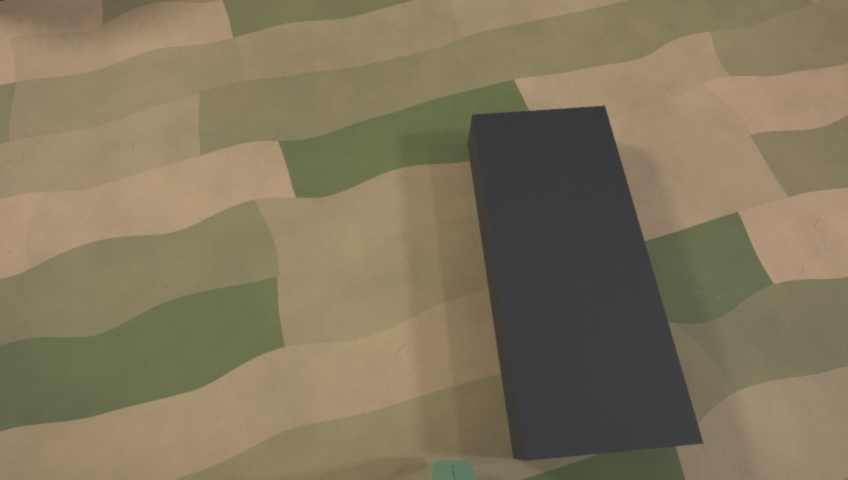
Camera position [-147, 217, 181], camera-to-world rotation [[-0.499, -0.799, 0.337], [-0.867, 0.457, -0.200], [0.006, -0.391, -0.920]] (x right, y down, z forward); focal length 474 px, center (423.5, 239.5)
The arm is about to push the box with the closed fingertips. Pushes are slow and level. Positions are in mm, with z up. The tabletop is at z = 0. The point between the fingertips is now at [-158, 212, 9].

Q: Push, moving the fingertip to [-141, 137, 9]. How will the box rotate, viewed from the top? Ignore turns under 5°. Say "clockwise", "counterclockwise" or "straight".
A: counterclockwise

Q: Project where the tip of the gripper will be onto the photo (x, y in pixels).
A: [599, 311]

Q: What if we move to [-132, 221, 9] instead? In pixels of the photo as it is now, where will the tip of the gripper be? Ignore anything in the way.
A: [387, 408]

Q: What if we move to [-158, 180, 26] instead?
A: [542, 411]
